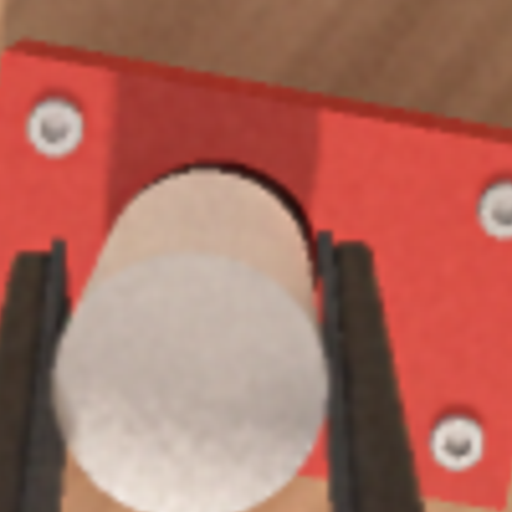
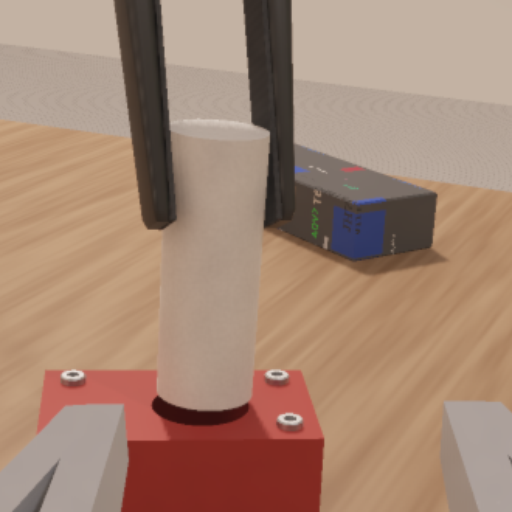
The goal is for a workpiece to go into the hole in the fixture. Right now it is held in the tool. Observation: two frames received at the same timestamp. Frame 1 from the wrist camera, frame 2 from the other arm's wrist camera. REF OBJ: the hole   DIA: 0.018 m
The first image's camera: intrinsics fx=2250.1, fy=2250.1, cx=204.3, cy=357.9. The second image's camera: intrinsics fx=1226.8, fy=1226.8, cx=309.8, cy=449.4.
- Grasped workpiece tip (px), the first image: (205, 274)
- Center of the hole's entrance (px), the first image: (215, 264)
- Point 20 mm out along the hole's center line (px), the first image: (219, 301)
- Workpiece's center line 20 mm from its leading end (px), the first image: (200, 314)
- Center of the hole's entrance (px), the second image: (200, 405)
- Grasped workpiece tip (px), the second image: (204, 391)
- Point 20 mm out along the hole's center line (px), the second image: (202, 302)
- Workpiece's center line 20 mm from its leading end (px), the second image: (210, 287)
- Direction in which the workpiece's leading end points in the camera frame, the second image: [-0.08, 0.90, 0.42]
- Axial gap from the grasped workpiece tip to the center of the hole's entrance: 2.5 mm
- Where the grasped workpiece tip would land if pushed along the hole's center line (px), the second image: (204, 403)
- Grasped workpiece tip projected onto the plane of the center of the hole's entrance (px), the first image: (205, 270)
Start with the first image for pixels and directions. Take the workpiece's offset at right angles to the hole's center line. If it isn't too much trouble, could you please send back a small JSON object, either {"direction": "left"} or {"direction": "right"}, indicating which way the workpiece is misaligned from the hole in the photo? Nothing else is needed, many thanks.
{"direction": "left"}
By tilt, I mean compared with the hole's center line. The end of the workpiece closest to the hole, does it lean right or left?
It leans right.
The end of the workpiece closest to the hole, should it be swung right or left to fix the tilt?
It should be swung left.
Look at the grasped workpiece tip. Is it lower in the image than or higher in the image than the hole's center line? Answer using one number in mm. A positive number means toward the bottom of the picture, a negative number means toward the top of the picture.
+0.5
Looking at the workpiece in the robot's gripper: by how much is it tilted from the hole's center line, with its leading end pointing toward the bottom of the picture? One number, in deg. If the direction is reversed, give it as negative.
0
